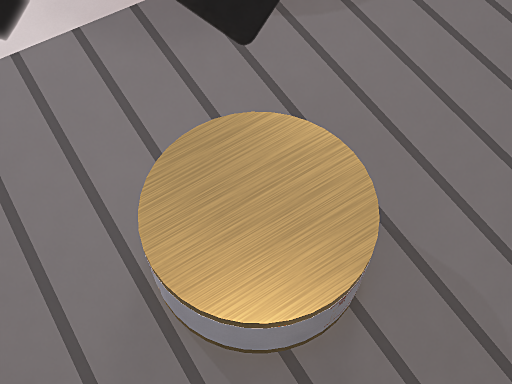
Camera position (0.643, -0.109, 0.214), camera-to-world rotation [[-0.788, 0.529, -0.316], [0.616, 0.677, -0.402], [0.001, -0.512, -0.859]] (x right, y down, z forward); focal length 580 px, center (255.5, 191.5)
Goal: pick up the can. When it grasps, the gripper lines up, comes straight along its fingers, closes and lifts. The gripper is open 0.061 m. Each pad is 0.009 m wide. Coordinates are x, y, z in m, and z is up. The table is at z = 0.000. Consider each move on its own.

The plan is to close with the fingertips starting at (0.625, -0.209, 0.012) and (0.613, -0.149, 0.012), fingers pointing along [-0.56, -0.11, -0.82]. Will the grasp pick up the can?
No.

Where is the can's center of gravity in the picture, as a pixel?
(258, 228)

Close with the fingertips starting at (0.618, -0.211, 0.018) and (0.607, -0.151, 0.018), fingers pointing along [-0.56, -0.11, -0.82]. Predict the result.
A finger hits the can on the way in.
